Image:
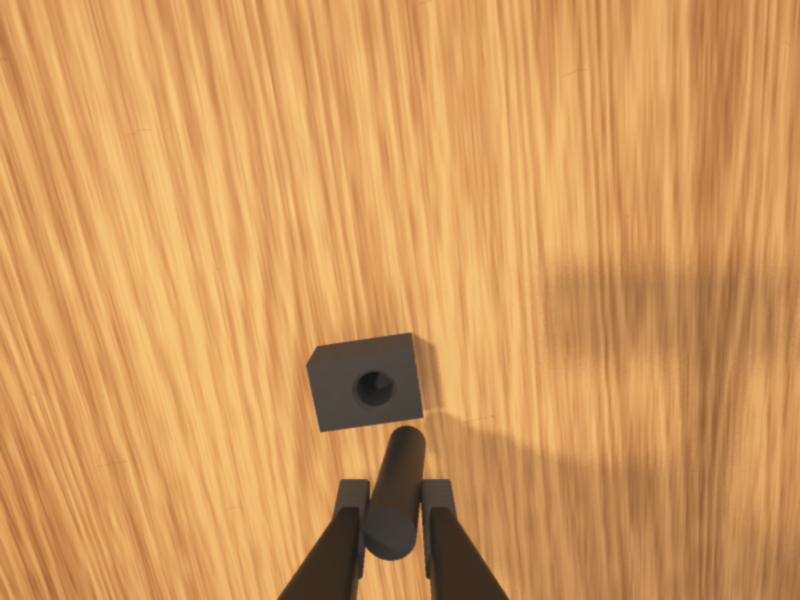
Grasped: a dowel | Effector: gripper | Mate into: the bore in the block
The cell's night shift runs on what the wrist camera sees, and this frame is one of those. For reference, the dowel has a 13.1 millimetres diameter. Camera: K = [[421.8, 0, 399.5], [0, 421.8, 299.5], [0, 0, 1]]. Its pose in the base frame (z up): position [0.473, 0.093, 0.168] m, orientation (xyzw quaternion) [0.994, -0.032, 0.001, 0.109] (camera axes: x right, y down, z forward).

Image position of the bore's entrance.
(374, 390)
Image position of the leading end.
(407, 443)
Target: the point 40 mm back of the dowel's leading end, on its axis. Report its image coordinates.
(393, 510)
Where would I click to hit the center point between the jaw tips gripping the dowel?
(395, 490)
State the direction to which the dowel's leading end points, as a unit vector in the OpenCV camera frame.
[0.10, -0.09, 0.99]
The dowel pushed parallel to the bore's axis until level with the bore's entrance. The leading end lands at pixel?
(406, 429)
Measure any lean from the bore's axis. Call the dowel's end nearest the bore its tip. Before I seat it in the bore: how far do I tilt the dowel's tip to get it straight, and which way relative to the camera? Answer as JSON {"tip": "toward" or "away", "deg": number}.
{"tip": "toward", "deg": 7}
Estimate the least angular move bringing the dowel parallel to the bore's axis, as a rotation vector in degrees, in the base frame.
[8, 6, 0]
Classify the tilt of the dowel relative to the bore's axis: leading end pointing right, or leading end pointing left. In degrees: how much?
right, 7 degrees
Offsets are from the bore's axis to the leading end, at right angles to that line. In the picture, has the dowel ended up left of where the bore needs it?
No
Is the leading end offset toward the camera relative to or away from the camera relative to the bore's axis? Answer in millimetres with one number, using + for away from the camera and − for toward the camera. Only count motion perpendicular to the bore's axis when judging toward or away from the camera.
15.2
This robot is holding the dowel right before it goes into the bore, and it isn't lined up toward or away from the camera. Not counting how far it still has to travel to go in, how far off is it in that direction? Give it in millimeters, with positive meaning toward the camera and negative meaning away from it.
-15.2 mm
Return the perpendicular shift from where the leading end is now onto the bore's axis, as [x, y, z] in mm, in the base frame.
[-10.7, 16.2, 0.0]
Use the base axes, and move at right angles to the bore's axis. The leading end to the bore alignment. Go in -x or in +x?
-x
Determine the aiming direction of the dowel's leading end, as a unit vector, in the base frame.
[0.10, -0.13, -0.99]
